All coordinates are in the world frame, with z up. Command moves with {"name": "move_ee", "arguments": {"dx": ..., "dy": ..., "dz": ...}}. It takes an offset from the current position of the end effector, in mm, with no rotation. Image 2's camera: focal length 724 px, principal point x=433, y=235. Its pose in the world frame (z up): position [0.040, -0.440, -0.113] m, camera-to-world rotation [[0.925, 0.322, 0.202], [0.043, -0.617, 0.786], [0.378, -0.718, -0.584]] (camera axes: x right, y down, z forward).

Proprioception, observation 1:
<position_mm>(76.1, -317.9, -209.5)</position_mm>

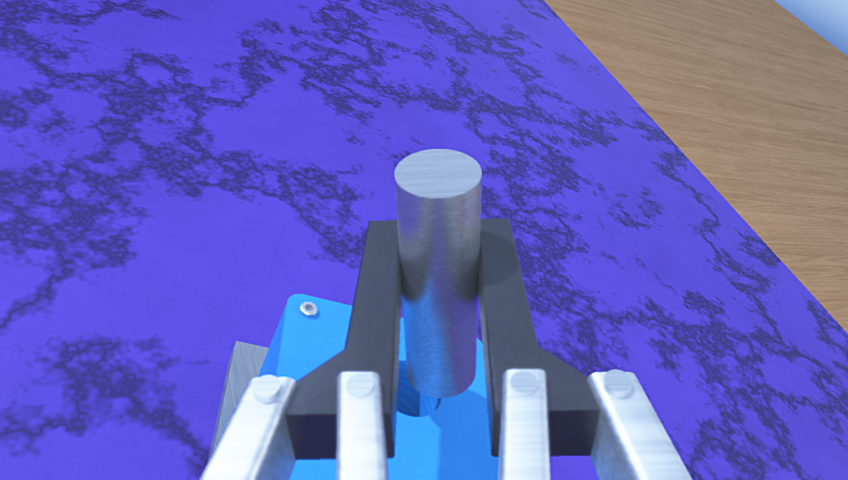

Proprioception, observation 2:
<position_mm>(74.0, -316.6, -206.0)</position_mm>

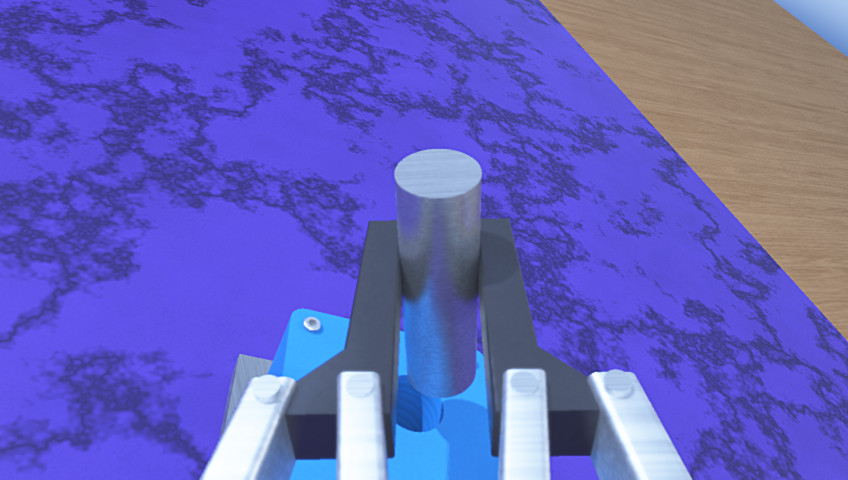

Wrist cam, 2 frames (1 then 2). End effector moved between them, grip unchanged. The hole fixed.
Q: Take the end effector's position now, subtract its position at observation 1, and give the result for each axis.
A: (-2.1, 1.3, 3.5)

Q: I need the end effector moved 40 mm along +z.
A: {"name": "move_ee", "arguments": {"dx": 0.0, "dy": 0.0, "dz": 40.0}}
